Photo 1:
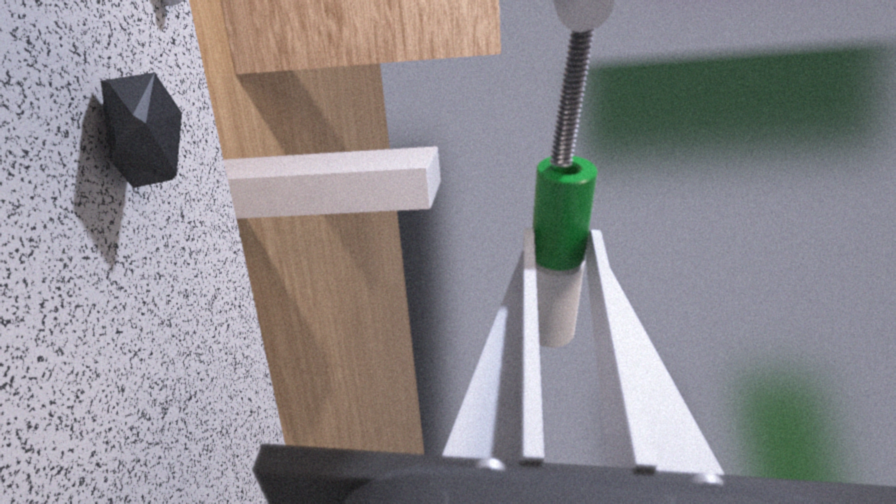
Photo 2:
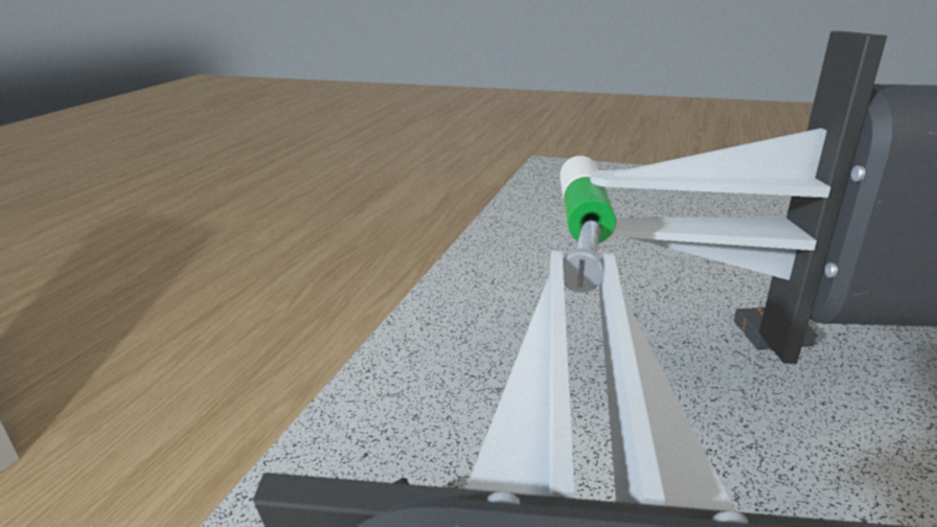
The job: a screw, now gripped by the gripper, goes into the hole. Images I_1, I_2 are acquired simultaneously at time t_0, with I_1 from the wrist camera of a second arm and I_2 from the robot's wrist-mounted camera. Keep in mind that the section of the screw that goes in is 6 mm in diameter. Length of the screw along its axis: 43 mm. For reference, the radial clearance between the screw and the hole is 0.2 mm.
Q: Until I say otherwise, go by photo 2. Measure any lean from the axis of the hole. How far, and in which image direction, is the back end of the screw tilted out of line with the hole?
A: 7° to the left
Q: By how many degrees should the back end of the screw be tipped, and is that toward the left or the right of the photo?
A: 7°, toward the right.
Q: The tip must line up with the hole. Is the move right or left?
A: right
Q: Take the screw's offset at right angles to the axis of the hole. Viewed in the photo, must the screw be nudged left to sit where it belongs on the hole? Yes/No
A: No
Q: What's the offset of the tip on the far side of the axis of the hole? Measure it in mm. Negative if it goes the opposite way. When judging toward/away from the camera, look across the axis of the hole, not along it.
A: 2
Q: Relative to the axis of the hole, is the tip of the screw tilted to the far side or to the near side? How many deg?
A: far side, 7 degrees
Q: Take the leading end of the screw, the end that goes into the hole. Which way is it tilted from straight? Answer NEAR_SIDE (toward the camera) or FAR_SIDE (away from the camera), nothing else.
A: FAR_SIDE
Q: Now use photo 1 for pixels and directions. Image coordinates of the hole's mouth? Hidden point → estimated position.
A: (566, 167)
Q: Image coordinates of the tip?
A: (560, 163)
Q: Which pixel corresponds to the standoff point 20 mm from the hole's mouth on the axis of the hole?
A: (574, 94)
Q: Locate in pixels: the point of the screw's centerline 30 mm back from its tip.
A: (580, 44)
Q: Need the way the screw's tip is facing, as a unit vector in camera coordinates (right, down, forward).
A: [-0.07, 0.88, 0.47]
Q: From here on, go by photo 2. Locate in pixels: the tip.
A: (591, 229)
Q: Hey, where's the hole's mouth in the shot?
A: (591, 223)
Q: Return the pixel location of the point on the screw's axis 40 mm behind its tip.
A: (582, 269)
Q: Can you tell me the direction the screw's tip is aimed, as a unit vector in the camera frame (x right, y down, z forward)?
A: [0.25, -0.32, 0.92]
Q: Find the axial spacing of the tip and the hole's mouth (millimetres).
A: 1 mm
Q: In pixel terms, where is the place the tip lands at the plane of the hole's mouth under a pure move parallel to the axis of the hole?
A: (591, 228)
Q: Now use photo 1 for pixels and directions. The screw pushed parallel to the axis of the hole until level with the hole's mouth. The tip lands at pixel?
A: (559, 167)
